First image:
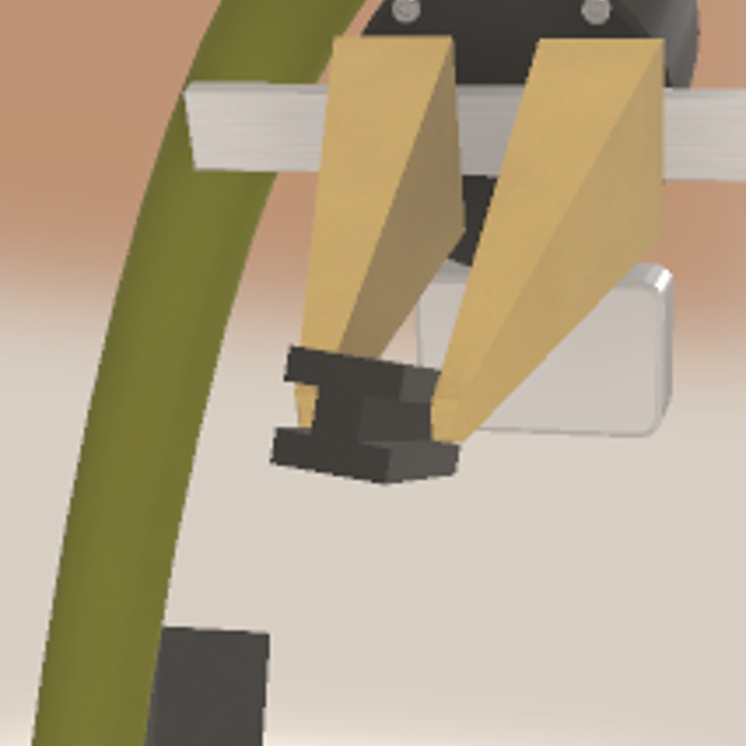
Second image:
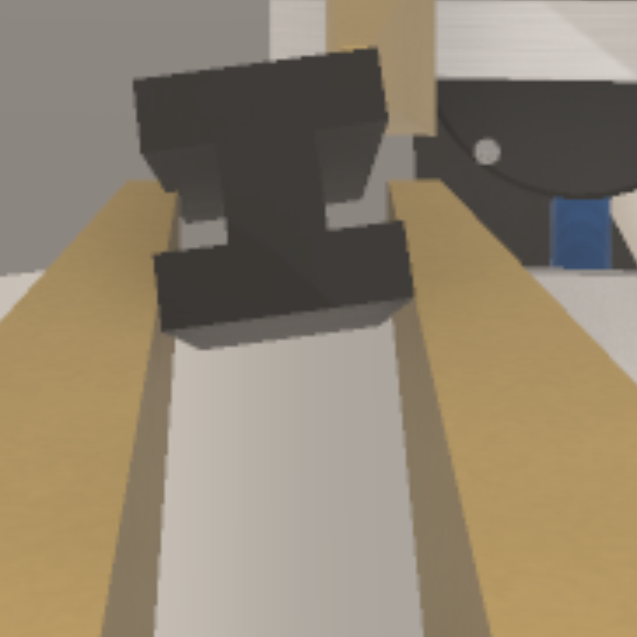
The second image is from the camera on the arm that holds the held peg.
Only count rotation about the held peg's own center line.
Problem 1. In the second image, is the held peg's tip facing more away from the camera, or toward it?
Away
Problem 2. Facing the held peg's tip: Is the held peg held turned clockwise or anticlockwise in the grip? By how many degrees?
Clockwise, 7.4°
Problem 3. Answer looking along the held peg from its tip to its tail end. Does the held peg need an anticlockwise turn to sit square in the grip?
Yes
